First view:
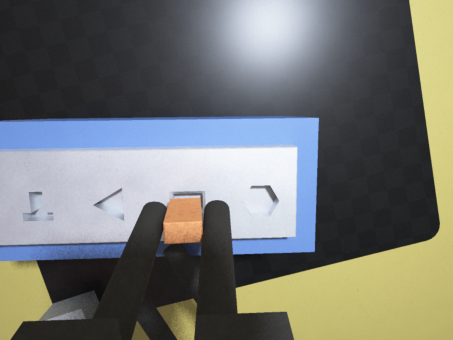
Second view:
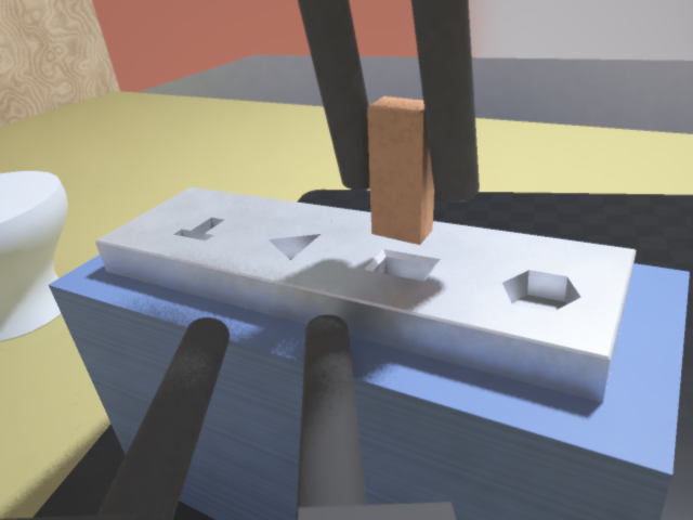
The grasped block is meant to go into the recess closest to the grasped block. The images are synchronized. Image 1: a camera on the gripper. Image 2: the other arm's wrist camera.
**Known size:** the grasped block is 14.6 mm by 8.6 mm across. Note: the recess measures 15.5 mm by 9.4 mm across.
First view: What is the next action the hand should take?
Tilt the grasped block's back end 4° left, pivoting on its leading end. Move the grasped block 0.9 mm farther from the camera. Then slide it straight in.
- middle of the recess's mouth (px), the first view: (187, 203)
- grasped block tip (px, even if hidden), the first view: (185, 206)
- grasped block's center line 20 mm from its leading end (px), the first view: (184, 219)
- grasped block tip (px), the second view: (402, 233)
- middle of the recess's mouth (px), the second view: (402, 264)
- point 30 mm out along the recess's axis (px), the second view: (395, 164)
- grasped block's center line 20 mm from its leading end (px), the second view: (402, 166)
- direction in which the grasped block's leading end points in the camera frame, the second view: [0.05, 0.84, 0.53]
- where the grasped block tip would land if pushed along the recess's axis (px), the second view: (404, 262)
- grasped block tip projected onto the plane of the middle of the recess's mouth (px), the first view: (187, 201)
